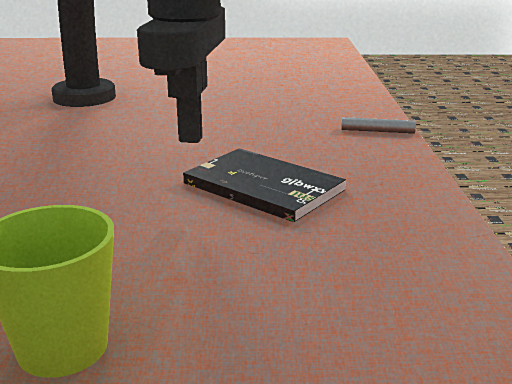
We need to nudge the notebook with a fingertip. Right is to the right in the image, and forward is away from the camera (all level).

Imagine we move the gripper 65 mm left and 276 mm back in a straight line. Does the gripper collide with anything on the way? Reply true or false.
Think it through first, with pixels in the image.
Path of the gripper's tip: (190, 140) to (13, 322)
Height above the table: 59 mm to 59 mm
After 183 mm, a finger hits the cup at (83, 206).
Answer: true
